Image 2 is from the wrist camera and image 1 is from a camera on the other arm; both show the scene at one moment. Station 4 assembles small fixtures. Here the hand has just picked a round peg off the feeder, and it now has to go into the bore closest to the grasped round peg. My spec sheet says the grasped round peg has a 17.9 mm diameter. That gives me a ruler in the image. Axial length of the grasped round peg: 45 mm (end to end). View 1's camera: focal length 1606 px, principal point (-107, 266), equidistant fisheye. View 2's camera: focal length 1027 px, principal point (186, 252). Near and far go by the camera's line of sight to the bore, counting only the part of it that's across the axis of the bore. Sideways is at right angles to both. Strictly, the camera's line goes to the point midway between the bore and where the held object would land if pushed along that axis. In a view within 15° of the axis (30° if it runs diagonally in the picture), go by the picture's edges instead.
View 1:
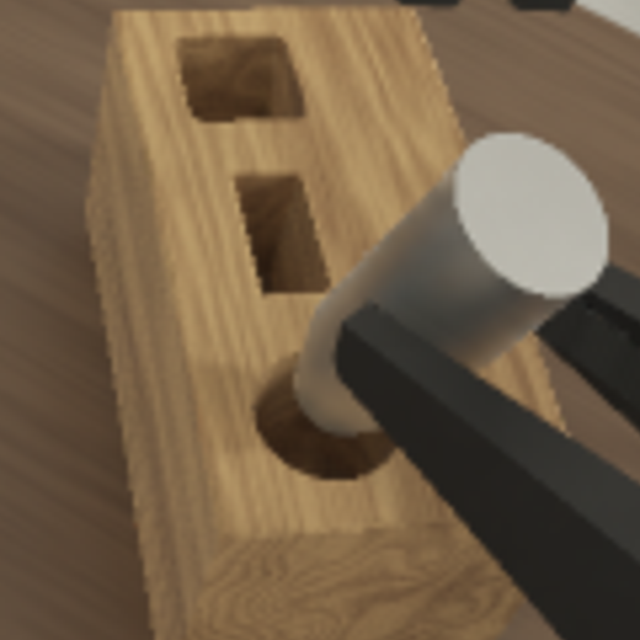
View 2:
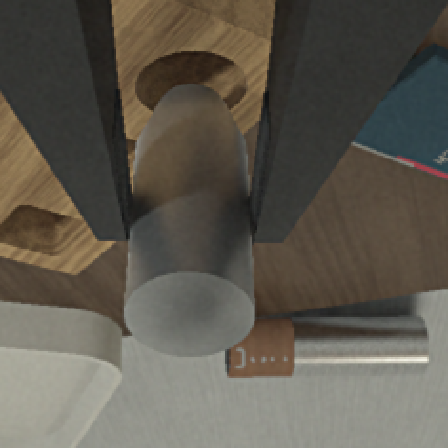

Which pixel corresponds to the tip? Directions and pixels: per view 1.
(337, 389)

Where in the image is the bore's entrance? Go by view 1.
(327, 413)

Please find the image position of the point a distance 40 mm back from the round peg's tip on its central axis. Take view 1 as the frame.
(506, 238)

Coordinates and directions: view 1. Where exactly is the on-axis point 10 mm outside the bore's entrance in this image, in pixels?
(346, 367)

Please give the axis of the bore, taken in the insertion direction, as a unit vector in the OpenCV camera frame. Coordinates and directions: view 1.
[0.00, 0.62, 0.79]

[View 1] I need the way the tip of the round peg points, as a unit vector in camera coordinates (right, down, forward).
[-0.20, 0.44, 0.88]

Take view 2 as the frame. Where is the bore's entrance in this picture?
(191, 87)

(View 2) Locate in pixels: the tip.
(191, 111)

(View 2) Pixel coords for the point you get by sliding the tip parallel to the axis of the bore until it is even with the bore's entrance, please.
(190, 87)

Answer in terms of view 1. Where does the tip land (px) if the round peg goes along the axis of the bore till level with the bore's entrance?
(328, 413)

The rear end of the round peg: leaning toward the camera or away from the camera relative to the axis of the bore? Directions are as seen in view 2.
toward

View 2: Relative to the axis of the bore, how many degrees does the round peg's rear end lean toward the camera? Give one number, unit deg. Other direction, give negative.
16

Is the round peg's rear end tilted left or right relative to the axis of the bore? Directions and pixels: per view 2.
left
